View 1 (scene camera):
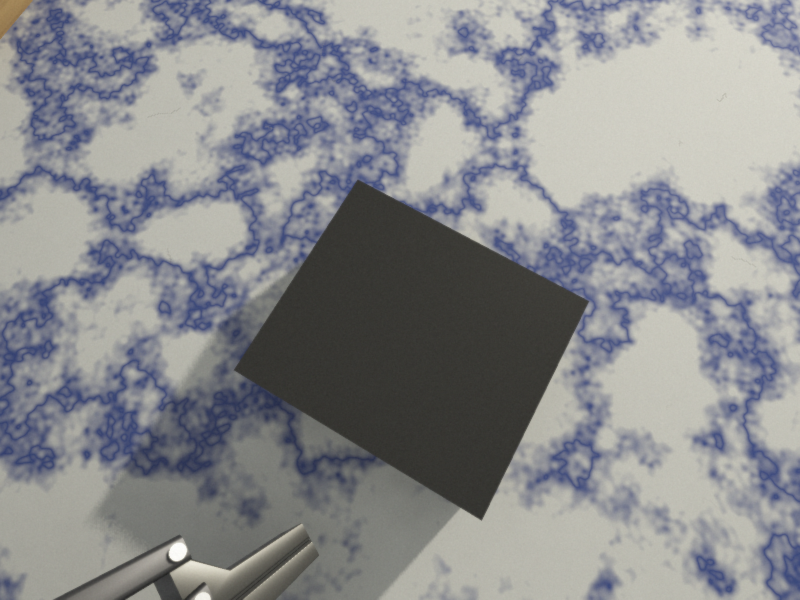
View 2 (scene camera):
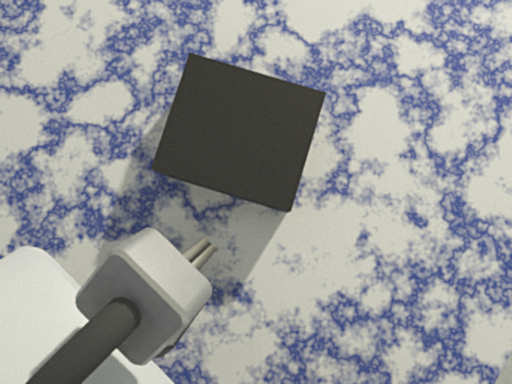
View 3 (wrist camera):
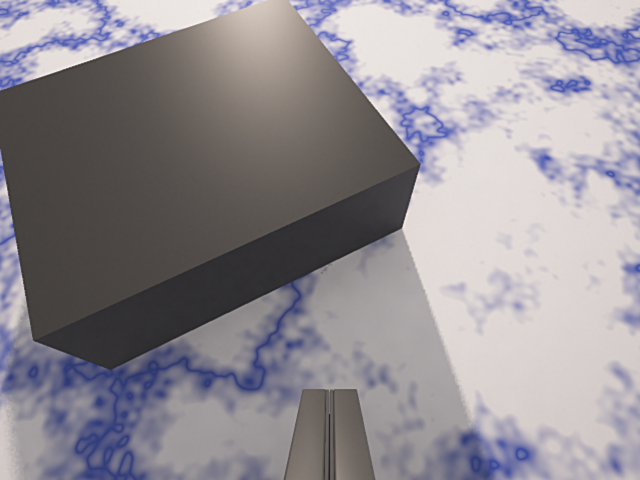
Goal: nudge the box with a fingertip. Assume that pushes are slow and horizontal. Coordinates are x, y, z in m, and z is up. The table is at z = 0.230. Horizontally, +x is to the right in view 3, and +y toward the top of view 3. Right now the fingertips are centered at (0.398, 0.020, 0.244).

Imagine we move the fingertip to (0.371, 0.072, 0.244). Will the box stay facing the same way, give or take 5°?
Yes
